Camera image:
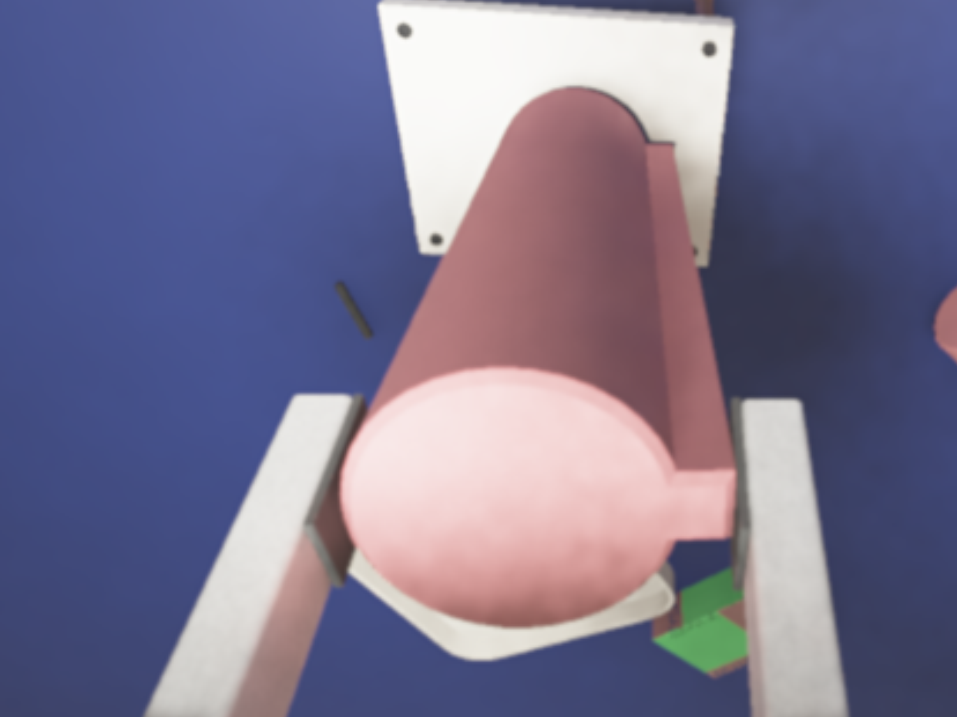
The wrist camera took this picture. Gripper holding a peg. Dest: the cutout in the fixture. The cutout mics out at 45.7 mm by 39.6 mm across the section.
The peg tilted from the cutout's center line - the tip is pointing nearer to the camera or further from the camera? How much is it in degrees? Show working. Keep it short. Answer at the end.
Tip at [574, 163]
50 mm back along its center line: [562, 235]
If it were straight, that would be at [554, 276]
The difference has a component of 38.8 px nearer to the camera
At about 3.98 px/mm, that's 38.8 / 3.98 = 9.7 mm
Its back end leans asin(9.7 / 50) = 11° that way, so its tip points further from the camera
=> 11° further
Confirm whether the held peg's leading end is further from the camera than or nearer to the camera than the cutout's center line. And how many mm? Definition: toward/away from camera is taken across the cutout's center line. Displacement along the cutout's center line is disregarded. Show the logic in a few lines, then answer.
Tip at [574, 163], cutout at [580, 155]
Gap along the axis ≈ 14.0 mm
Pushed straight in, it lands at [578, 138]
Its miss has a component of 16.7 px nearer to the camera
Scale that way ≈ 3.35 px/mm
Offset = 16.7 / 3.35 = 5.0 mm
=> 5.0 mm nearer
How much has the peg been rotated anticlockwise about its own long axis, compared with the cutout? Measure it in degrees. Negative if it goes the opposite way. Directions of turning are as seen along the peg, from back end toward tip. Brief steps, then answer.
Across its tip, its midline runs from [492, 163] to [655, 162]
Matched to the cutout, that would run from [492, 159] to [655, 166]
So it's rolled about 3° anticlockwise
=> 3
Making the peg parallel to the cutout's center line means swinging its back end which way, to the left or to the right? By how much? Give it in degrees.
0°
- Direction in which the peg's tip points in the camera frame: [-0.06, -0.50, 0.86]
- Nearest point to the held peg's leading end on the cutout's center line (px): [576, 180]
